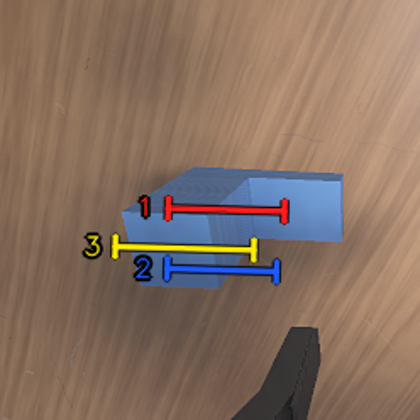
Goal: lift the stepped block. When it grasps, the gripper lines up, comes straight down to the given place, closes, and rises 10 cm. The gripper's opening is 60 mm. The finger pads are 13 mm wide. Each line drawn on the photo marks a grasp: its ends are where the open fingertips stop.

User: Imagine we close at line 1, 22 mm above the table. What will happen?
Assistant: It's held firmly, and lifts cleanly.
